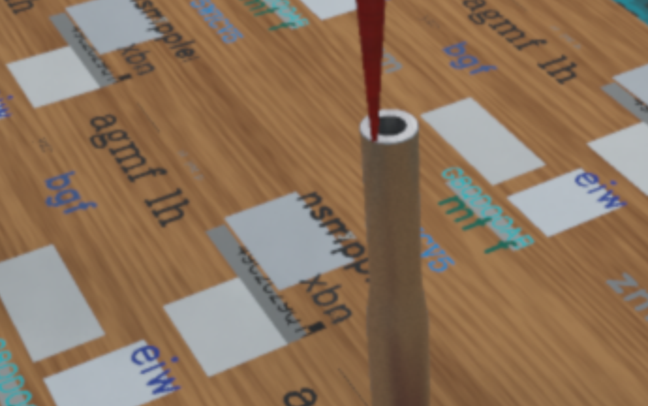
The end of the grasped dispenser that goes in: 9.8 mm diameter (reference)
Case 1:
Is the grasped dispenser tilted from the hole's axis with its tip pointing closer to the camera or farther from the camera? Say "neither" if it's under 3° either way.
closer
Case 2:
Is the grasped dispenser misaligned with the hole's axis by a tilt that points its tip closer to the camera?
yes
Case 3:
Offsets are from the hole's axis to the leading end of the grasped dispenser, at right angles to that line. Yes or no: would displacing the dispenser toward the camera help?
No
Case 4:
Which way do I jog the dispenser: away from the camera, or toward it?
away
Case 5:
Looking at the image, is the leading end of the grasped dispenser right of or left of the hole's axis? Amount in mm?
4.2 mm left
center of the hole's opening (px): (389, 125)
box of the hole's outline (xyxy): [370, 115, 407, 136]
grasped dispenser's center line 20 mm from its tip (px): (372, 72)
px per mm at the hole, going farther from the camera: 2.1
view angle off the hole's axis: 55°
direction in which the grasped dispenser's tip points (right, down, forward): [-0.01, 0.78, 0.63]
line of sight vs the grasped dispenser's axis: 61°
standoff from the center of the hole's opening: 1.6 mm
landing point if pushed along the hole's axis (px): (374, 145)
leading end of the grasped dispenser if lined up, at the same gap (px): (388, 120)
